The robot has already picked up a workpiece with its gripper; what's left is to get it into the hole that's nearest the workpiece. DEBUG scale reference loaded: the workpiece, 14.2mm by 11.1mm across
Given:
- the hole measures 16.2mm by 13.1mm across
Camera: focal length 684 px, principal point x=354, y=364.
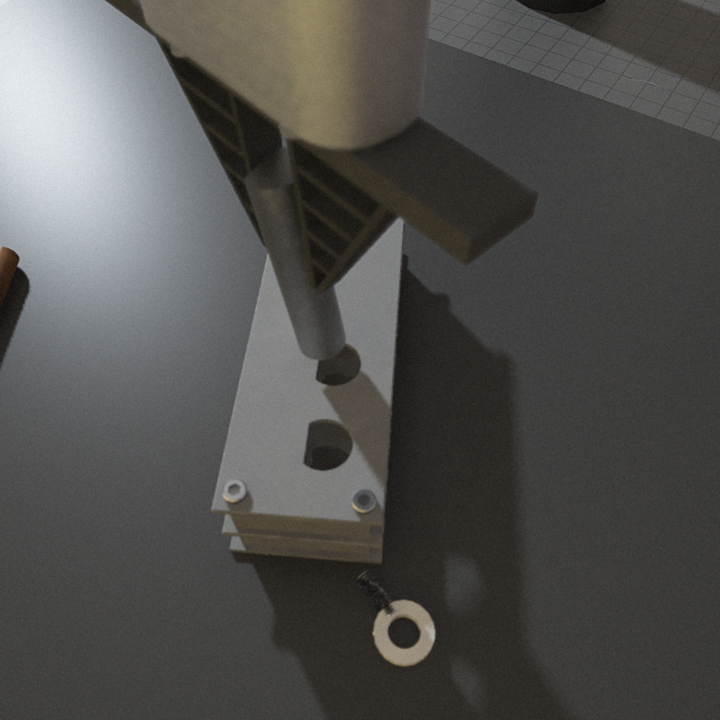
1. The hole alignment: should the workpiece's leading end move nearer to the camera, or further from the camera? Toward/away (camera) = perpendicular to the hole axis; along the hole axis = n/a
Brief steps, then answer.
Tip at x=322, y=340, hole at x=334, y=363
Gap along the axis ≈ 6.5 mm
Pushed straight in, it lands at x=323, y=353
Its miss has a component of 10.7 px further from the camera
Scale that way ≈ 2.72 px/mm
Offset = 10.7 / 2.72 = 3.9 mm
=> nearer

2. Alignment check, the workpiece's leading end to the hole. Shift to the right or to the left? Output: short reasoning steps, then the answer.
Tip at x=322, y=340, hole at x=334, y=363
Gap along the axis ≈ 6.5 mm
Pushed straight in, it lands at x=323, y=353
Its miss has a component of 10.2 px to the left
Scale that way ≈ 3.32 px/mm
Offset = 10.2 / 3.32 = 3.1 mm
=> right

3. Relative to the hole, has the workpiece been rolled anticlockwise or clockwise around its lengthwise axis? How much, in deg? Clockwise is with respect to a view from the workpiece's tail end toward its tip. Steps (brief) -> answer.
Across its tip, its midline runs from x=308, y=357 to x=335, y=324
Matched to the hole, that would run from x=319, y=360 to x=325, y=321
So it's rolled about 29° clockwise
=> 29° clockwise

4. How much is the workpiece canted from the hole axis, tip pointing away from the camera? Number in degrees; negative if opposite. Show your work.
If it were straight, the workpiece would be seen about 37° from end-on
It's seen about 39° from end-on
Its tail end leans 39 - 37 = 2° further from the camera, so its tip points nearer to the camera
=> -2

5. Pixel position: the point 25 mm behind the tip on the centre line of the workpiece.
x=306, y=284

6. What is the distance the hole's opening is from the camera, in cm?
20.5 cm

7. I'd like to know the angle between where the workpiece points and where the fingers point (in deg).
7

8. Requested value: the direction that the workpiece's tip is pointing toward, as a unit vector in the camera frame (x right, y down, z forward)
[0.13, 0.57, 0.81]
